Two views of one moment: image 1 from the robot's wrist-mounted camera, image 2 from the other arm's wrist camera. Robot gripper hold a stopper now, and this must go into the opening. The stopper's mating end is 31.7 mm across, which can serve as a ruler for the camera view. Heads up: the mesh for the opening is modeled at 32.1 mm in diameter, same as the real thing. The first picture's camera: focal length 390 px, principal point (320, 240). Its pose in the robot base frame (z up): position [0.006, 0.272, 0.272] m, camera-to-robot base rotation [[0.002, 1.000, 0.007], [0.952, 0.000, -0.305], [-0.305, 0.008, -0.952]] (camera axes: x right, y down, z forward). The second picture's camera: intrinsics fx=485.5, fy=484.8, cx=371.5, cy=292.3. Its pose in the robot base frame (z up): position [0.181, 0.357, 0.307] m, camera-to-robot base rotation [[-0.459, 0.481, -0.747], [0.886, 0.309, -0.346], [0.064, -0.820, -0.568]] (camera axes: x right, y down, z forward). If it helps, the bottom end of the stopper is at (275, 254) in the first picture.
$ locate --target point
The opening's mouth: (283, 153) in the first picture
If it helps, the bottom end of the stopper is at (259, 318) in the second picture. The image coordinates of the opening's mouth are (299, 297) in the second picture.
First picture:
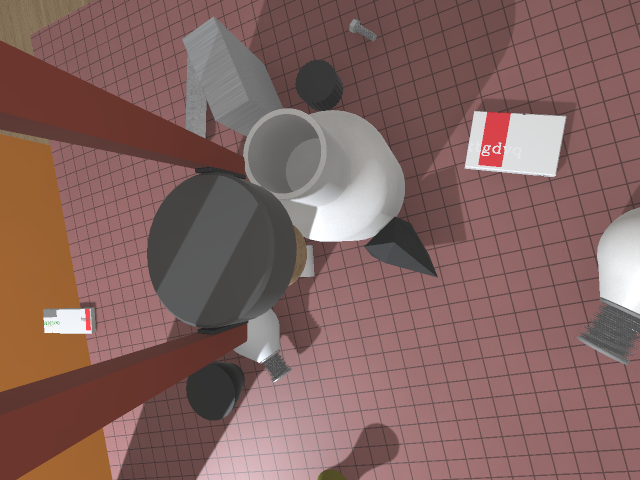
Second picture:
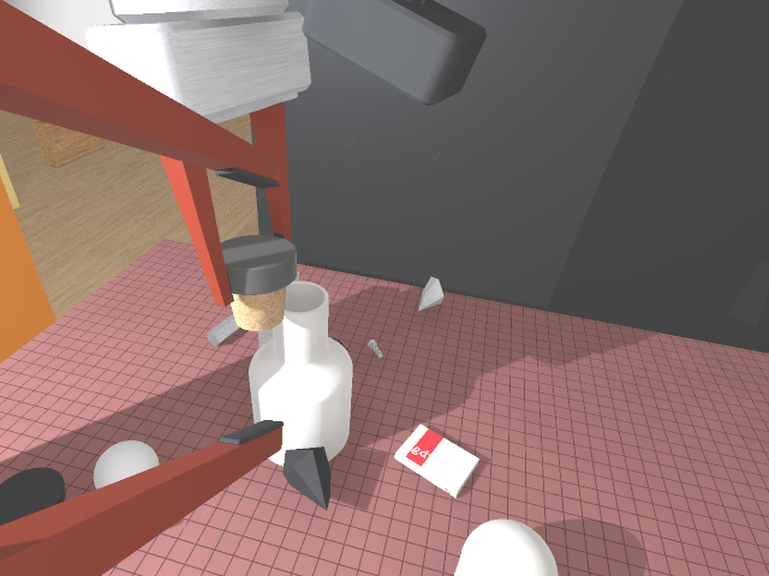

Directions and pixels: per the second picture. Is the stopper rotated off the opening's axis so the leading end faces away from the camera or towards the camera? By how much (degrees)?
6 degrees towards

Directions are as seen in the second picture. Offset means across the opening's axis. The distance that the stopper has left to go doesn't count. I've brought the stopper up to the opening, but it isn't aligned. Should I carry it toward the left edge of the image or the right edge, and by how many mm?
The right edge, 24 mm

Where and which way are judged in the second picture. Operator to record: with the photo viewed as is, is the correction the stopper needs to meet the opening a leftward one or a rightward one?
Rightward

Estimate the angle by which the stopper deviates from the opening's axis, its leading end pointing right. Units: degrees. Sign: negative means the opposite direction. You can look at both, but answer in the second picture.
+1

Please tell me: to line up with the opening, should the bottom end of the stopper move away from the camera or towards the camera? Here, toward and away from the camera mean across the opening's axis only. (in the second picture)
Away

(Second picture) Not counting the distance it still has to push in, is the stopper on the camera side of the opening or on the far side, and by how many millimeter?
On the camera side, 32 mm.
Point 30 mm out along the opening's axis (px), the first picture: (247, 135)
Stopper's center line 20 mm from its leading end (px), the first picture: (246, 252)
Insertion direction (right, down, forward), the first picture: [0.31, -0.01, 0.95]
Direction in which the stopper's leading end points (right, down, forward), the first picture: [0.38, 0.07, 0.92]
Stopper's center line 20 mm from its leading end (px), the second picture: (256, 286)
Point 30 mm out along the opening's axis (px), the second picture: (298, 256)
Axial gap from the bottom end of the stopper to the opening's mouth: 10 mm
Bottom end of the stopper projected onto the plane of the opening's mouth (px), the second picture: (261, 331)
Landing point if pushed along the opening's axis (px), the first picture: (285, 253)

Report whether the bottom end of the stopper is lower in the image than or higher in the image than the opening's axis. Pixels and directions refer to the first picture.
Lower

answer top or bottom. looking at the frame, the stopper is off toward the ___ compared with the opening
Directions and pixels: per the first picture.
bottom
